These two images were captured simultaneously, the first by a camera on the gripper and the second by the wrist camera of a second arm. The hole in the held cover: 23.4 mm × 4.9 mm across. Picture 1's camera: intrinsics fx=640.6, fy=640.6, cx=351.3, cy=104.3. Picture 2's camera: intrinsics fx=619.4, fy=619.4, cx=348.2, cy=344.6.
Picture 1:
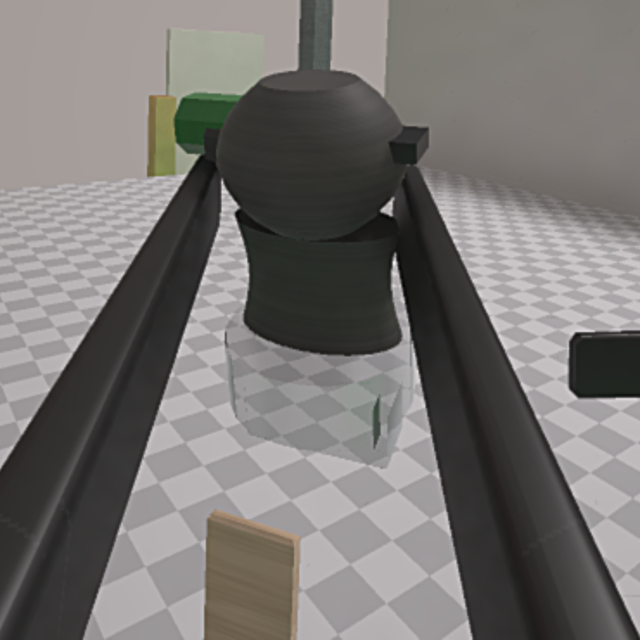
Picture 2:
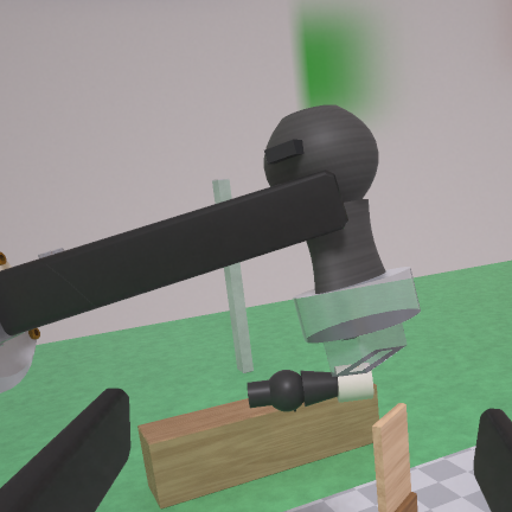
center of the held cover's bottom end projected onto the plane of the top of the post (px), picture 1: (320, 536)
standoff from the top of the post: 0.024 m
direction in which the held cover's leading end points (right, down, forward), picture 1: [0.03, 0.97, 0.26]
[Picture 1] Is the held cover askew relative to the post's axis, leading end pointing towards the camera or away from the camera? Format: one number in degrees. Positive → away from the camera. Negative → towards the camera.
10.1
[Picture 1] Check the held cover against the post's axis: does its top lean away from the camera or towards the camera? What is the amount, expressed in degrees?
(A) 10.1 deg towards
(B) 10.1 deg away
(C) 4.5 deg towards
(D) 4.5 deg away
A
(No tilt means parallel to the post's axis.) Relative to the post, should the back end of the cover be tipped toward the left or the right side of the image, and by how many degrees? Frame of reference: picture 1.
Toward the right side, 4.6 degrees
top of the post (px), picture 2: (389, 412)
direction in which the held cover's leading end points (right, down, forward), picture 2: [0.25, 0.95, 0.17]
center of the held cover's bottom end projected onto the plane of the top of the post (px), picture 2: (376, 430)
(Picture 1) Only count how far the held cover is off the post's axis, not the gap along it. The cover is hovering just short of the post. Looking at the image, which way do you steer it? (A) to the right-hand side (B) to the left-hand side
B
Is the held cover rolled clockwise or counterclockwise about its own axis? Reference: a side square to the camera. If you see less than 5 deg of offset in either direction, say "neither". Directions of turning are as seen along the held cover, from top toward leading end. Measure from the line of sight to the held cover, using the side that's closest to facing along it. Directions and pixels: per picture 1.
clockwise
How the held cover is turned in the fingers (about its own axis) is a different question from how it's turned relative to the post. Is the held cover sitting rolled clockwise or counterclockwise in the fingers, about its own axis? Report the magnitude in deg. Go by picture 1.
clockwise, 21.6 deg
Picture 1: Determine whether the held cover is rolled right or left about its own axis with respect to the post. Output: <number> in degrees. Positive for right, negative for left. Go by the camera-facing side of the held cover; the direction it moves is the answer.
0.7
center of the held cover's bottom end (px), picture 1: (325, 430)
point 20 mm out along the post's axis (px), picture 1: (255, 438)
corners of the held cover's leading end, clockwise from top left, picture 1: (272, 395), (403, 425), (386, 471), (246, 435)
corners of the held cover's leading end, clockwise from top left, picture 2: (331, 377), (375, 349), (408, 344), (367, 373)
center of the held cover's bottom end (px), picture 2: (371, 360)
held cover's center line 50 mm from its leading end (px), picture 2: (332, 205)
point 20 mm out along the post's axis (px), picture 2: (386, 358)
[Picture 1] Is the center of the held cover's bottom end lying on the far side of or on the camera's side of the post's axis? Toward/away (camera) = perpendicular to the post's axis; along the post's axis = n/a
camera's side
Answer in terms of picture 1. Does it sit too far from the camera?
No.
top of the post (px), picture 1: (253, 524)
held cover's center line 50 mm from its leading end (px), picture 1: (315, 216)
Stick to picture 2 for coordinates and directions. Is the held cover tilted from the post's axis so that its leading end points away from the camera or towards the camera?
towards
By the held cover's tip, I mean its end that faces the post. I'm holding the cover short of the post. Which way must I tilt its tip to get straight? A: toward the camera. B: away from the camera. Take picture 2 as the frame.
B
